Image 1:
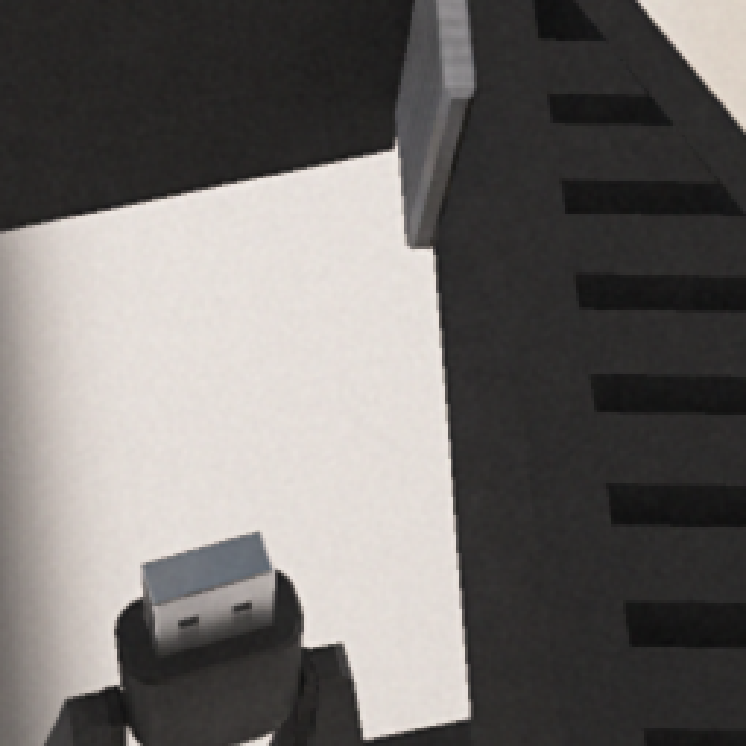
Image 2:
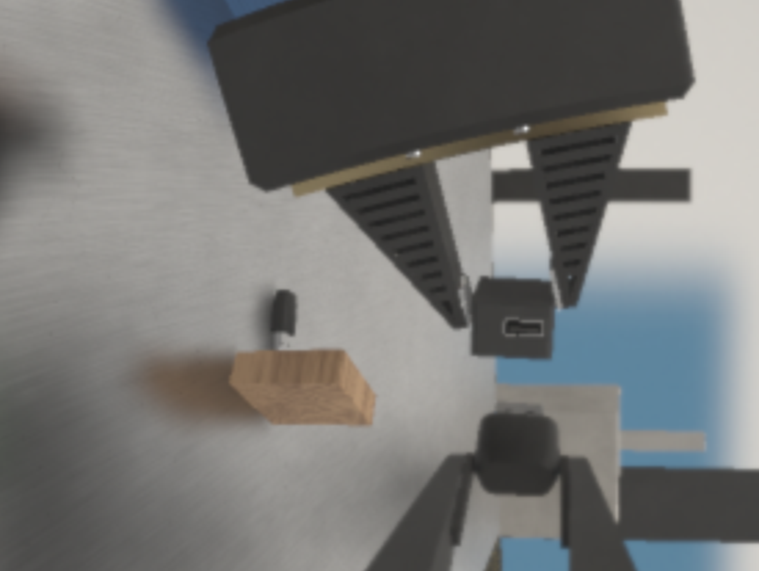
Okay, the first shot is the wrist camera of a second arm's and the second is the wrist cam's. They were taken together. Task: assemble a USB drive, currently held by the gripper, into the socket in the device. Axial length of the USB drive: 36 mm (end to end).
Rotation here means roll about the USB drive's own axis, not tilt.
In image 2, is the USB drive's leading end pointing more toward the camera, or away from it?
Away
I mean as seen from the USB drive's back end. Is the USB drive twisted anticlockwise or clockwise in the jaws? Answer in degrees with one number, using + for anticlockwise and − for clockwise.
-3.8
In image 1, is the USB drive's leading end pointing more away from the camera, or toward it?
Toward
